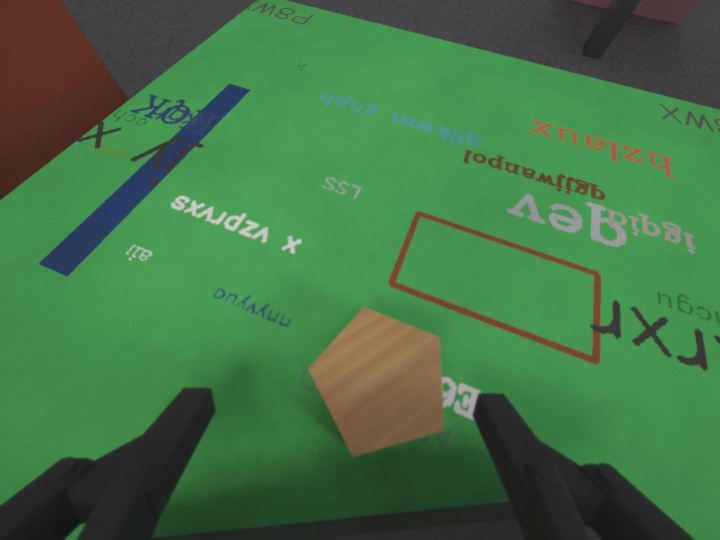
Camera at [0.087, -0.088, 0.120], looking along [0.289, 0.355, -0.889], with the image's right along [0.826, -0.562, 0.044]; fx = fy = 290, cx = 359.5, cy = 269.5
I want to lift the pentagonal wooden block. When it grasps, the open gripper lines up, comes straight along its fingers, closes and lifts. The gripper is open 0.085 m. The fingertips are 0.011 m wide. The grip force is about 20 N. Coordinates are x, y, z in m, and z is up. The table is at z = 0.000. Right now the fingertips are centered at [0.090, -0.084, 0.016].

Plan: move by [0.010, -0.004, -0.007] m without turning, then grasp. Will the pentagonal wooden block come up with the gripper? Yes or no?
Yes
